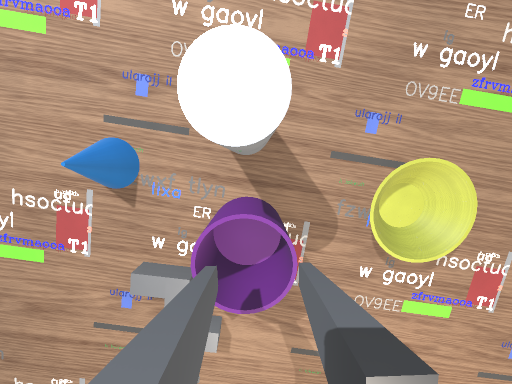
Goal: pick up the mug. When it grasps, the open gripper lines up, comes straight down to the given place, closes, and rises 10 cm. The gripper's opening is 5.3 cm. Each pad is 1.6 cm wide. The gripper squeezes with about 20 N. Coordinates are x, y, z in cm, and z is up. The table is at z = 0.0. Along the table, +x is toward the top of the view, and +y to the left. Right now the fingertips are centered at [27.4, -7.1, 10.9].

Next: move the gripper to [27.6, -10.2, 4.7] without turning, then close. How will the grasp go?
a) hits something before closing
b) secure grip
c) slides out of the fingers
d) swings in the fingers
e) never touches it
b
